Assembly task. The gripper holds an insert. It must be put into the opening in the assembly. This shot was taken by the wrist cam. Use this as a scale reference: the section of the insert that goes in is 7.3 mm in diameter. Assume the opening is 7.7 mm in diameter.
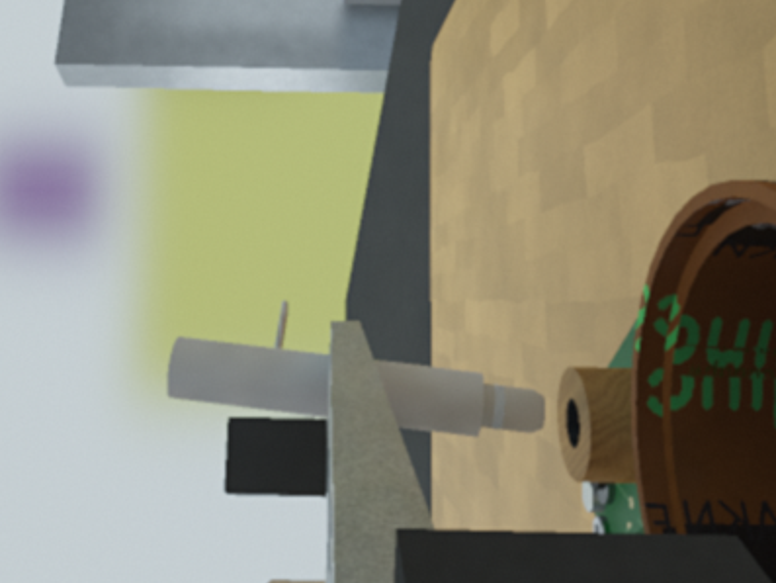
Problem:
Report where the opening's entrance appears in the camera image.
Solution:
[572, 423]

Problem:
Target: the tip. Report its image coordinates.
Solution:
[542, 412]

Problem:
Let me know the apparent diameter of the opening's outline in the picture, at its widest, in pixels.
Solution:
47

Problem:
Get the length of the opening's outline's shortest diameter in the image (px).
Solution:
13

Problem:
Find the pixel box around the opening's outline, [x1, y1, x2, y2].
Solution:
[566, 399, 579, 446]

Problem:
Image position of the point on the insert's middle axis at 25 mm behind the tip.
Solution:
[394, 394]

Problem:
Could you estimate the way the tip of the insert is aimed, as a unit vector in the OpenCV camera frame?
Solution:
[0.99, 0.10, -0.10]

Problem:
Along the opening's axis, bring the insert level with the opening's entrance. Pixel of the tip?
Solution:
[575, 413]

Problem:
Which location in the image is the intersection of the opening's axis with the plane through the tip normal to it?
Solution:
[539, 422]

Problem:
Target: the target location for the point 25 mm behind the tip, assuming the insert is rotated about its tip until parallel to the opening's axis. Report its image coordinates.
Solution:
[394, 409]

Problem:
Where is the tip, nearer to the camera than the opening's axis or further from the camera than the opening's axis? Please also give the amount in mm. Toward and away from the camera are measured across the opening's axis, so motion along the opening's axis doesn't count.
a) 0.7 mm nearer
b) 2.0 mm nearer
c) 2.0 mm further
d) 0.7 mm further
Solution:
b

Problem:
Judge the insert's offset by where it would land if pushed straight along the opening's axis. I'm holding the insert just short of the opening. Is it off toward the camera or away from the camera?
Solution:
It's off toward the camera.

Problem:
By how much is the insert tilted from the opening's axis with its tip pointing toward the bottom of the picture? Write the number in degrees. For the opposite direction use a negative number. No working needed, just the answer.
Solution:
6

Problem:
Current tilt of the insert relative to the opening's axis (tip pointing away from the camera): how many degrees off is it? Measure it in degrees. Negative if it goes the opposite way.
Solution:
-4

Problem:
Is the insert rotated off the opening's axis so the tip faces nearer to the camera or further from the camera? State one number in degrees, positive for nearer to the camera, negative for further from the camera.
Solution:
4
